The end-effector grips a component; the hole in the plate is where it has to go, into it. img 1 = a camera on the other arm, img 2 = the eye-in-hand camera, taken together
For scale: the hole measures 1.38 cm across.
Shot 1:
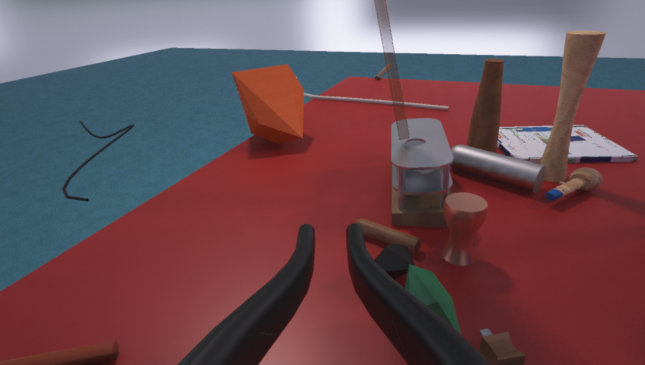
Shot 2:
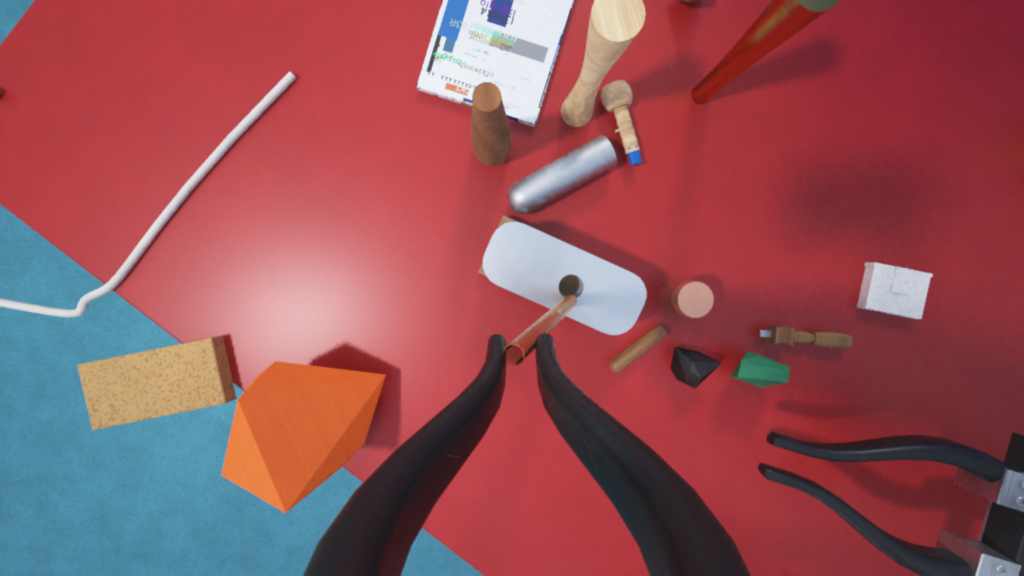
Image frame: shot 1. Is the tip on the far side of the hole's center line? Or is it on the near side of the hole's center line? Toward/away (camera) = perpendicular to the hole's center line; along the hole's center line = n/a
Near side
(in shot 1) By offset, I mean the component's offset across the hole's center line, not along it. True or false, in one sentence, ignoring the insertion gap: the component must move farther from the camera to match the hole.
True, it must move farther from the camera.
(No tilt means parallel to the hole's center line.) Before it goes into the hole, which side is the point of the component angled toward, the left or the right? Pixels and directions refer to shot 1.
It's angled toward the right.
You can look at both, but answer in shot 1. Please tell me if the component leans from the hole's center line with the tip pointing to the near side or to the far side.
Near side
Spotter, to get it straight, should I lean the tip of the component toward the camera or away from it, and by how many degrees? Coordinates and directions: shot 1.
Away from the camera, 13.7°
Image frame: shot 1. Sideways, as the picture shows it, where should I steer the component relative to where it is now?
Further right
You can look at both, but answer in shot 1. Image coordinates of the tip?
(404, 138)
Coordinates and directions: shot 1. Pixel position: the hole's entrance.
(415, 142)
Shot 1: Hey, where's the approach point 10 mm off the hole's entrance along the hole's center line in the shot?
(415, 127)
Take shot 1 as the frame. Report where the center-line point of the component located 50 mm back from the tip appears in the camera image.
(390, 62)
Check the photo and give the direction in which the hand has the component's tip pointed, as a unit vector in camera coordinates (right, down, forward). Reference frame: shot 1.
[0.21, 0.96, 0.18]
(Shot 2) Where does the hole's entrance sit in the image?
(571, 286)
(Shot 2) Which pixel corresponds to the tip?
(570, 301)
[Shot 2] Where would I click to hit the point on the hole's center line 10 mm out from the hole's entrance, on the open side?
(573, 288)
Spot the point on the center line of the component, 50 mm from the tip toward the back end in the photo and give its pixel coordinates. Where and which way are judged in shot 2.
(551, 319)
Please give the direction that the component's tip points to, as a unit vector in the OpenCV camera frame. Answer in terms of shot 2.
[0.29, -0.13, 0.95]
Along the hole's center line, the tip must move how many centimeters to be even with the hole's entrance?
0.39 cm
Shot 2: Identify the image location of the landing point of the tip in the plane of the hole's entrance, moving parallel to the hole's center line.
(569, 300)
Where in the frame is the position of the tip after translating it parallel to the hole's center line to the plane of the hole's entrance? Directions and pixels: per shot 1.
(404, 144)
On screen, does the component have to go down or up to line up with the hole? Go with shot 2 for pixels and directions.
Up
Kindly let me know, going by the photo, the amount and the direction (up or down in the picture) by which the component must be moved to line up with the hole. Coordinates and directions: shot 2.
Up, 7.4 mm
